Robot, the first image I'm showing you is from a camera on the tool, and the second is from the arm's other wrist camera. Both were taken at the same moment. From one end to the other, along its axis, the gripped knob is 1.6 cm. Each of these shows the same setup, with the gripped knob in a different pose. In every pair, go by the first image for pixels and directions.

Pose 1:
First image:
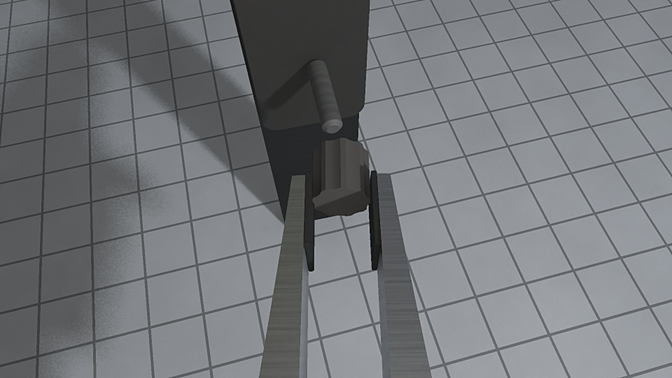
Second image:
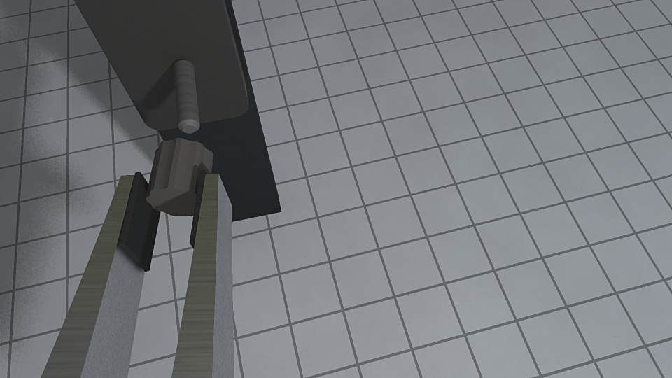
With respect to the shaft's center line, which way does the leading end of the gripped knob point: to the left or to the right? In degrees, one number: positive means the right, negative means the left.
+11.5
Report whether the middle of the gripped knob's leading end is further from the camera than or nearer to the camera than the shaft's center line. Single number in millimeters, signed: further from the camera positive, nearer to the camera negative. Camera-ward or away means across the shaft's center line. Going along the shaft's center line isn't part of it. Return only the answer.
-5.5
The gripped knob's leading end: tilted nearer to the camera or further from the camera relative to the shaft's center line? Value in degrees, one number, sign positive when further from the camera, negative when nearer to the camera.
+2.7
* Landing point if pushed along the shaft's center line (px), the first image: (330, 118)

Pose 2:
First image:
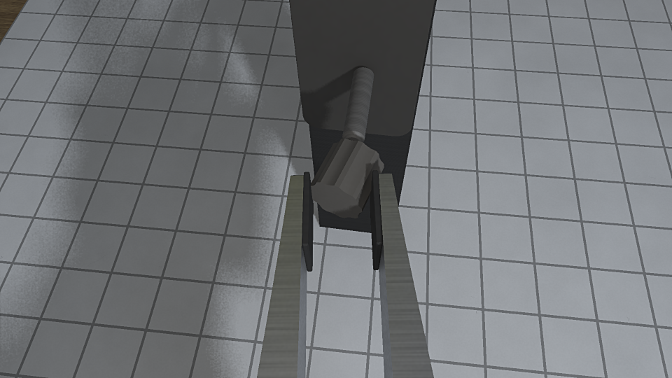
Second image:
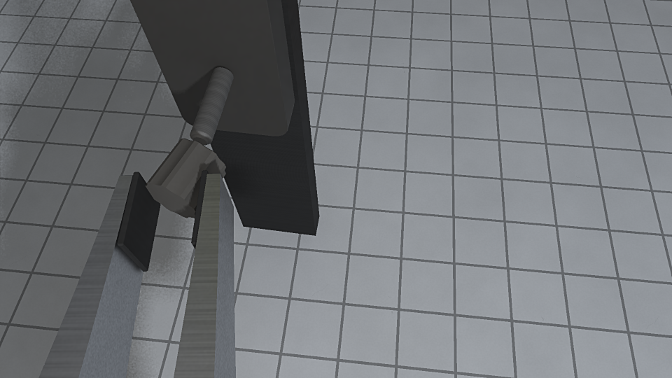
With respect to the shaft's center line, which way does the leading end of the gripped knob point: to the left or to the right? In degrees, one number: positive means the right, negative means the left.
+16.2
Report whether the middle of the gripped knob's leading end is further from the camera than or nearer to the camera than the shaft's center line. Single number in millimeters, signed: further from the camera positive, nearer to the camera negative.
+0.2
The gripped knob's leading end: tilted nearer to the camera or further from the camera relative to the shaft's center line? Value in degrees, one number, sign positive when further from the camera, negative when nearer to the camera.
-0.9
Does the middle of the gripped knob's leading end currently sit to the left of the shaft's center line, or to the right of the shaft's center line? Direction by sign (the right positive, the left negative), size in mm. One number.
+2.2
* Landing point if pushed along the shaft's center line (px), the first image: (360, 143)

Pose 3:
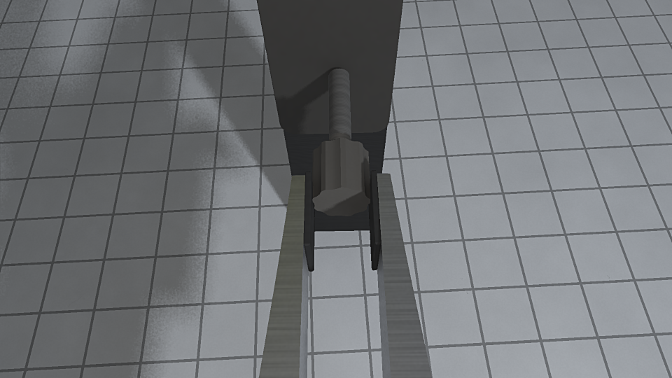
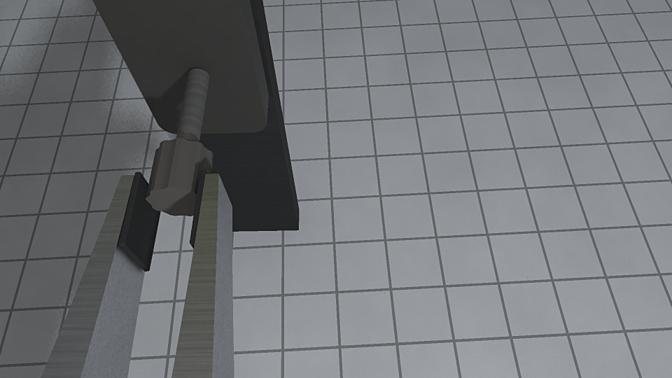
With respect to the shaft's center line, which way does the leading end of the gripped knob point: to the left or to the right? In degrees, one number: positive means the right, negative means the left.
0.0
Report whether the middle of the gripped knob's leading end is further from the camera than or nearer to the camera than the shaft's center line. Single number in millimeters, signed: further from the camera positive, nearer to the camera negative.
0.0
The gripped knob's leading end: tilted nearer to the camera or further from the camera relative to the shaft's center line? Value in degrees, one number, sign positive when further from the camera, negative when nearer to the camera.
0.0
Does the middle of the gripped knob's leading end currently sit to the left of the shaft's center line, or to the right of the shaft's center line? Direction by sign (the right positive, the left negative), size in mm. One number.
0.0
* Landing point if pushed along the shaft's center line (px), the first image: (340, 143)

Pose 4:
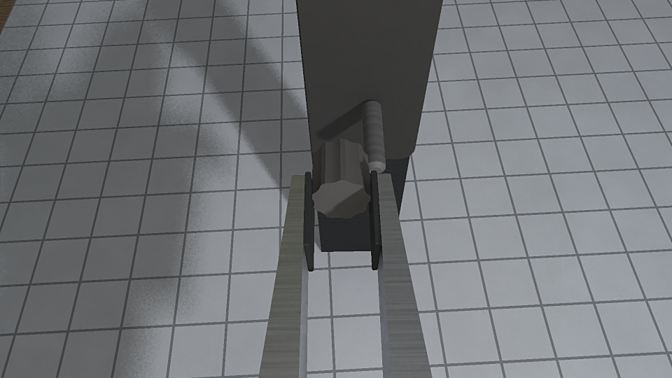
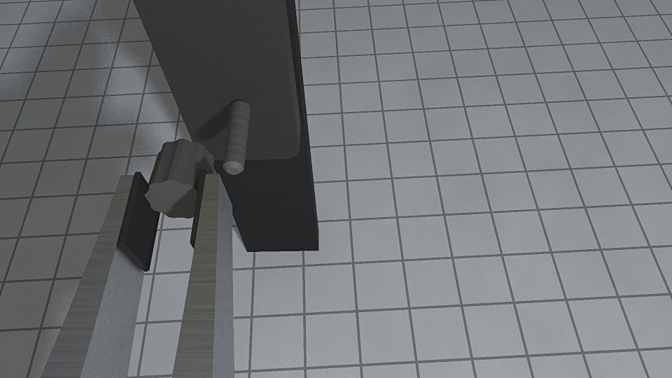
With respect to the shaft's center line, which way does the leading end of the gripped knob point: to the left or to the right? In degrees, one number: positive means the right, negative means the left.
-0.3
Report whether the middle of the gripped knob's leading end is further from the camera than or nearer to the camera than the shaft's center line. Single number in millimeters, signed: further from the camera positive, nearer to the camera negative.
-11.2
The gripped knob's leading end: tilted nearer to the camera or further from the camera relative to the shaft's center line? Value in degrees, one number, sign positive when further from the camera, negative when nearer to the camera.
+8.8
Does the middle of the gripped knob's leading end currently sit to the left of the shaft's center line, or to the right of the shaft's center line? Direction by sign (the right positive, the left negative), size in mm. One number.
-10.4
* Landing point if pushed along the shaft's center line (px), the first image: (340, 150)

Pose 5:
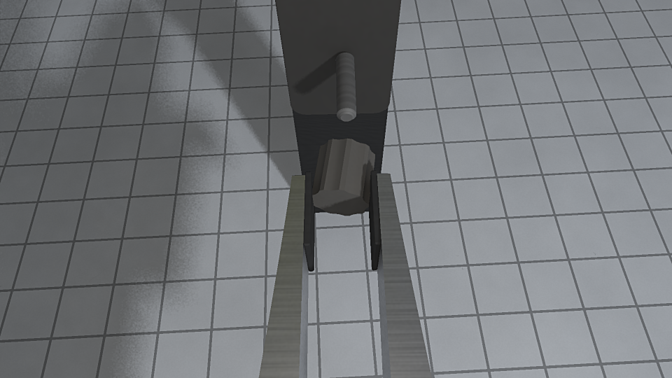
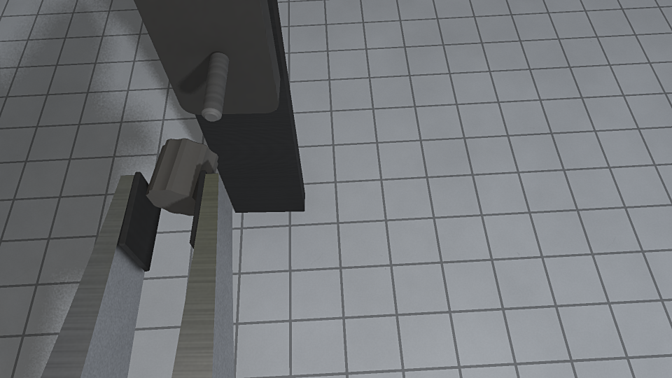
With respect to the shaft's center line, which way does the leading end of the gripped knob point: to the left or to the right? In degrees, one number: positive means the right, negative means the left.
+8.9
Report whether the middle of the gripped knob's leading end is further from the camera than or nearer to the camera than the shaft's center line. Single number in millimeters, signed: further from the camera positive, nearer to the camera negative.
-11.6
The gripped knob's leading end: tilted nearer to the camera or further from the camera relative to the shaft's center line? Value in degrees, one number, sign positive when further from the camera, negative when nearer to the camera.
-3.6
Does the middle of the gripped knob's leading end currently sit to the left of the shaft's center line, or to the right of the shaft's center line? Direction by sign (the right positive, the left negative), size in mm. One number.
-0.1
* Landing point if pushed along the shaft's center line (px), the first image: (345, 93)
